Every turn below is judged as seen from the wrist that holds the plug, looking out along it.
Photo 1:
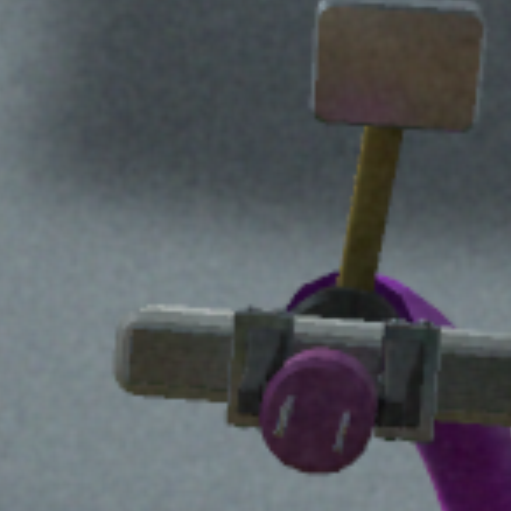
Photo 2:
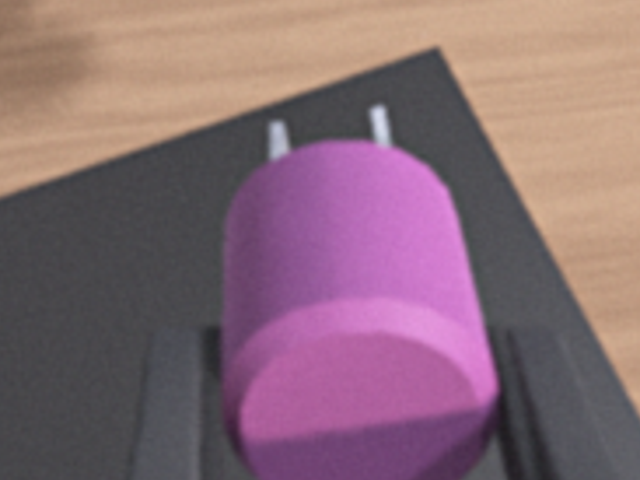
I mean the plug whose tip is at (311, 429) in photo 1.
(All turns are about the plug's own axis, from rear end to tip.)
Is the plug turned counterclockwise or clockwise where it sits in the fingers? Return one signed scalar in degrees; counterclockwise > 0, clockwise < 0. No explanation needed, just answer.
10

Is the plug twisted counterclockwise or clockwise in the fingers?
Counterclockwise
